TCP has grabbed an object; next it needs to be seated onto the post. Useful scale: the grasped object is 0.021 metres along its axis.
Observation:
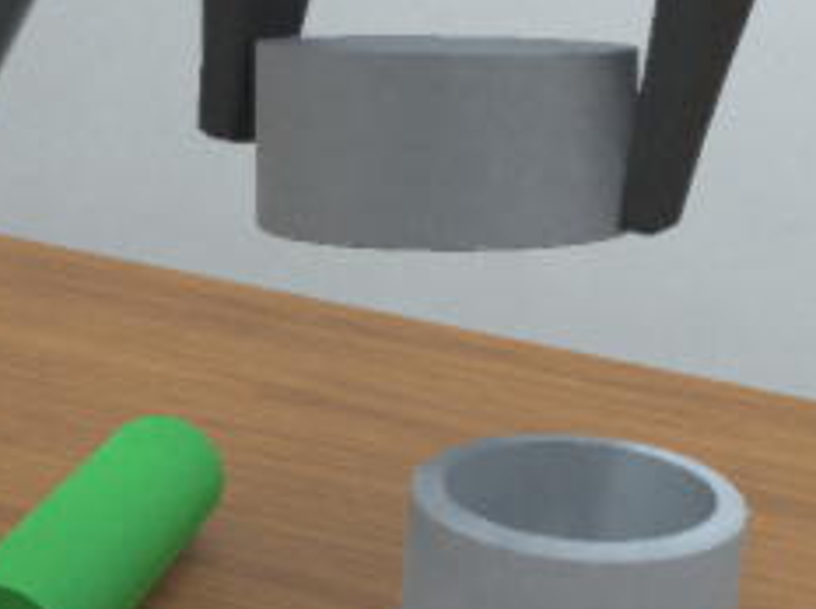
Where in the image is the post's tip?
(581, 488)
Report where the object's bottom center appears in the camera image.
(448, 224)
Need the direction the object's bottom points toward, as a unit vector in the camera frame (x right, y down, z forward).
[-0.02, 0.99, 0.11]
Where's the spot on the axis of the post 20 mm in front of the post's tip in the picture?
(598, 315)
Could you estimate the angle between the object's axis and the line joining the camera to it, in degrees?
83°
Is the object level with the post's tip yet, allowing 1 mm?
no
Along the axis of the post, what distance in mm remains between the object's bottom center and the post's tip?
25 mm
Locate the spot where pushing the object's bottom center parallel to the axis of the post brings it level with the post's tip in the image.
(431, 436)
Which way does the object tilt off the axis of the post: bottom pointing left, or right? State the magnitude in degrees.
right, 4°
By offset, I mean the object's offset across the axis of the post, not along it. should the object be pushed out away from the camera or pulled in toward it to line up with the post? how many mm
pulled in toward the camera, 13 mm
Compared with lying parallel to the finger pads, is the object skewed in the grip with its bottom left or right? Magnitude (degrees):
right, 10°
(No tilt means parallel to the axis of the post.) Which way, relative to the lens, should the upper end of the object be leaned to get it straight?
Toward the lens
